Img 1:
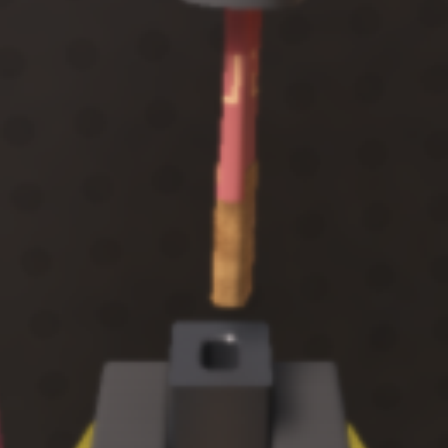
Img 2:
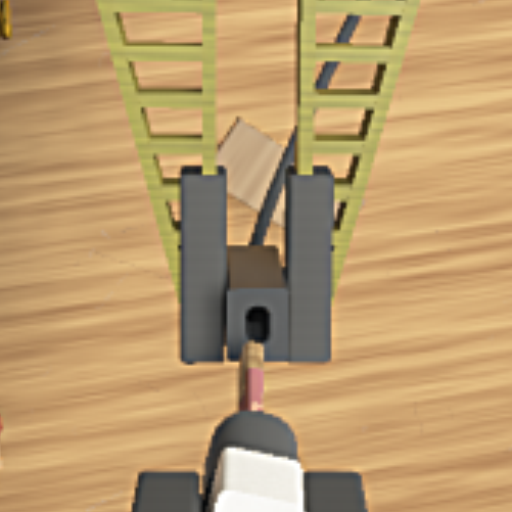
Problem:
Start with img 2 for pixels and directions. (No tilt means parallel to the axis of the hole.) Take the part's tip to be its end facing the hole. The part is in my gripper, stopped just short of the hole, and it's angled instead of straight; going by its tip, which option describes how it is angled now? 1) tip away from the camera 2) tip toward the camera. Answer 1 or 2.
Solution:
2

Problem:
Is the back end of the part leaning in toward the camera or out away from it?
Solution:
away

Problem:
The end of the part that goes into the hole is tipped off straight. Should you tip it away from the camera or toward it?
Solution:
away

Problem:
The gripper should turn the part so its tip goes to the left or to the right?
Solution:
So the tip goes to the left.

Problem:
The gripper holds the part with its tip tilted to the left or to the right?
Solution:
The tip is tilted to the right.

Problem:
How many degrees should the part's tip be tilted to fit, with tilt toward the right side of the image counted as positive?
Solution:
-2.8°

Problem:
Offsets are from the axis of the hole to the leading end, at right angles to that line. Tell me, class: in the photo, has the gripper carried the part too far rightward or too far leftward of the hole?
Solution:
It has carried it too far leftward.

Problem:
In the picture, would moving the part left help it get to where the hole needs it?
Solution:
No

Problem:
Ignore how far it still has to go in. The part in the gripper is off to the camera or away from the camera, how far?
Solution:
Away from the camera, 4 mm.

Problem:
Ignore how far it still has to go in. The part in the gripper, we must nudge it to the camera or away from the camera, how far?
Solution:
To the camera, 4 mm.

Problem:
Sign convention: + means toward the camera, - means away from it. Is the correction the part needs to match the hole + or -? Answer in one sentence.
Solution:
The correction is +.

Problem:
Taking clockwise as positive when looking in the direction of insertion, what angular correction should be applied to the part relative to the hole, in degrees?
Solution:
-12.9°

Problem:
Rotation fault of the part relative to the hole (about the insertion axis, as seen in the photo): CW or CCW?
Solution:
CW

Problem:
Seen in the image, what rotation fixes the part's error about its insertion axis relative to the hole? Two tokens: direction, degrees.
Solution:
anticlockwise 12.9
